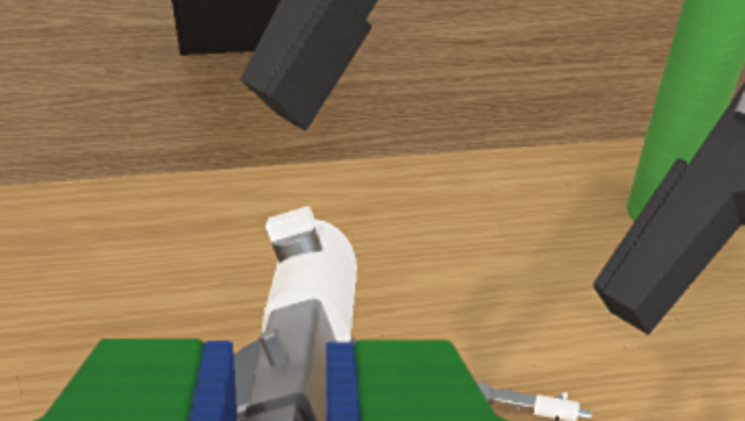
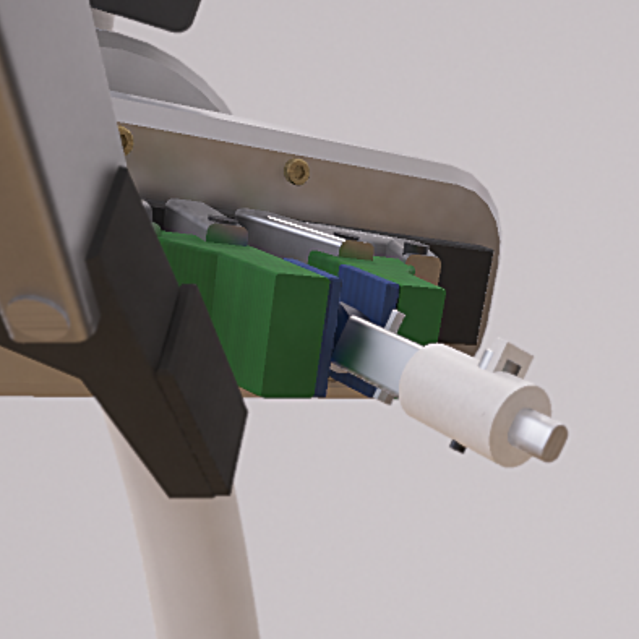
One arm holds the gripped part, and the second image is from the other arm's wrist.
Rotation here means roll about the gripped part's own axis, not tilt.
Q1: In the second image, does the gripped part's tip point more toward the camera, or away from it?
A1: Toward
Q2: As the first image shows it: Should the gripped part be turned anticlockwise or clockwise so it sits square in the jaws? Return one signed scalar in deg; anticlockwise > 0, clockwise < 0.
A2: -20
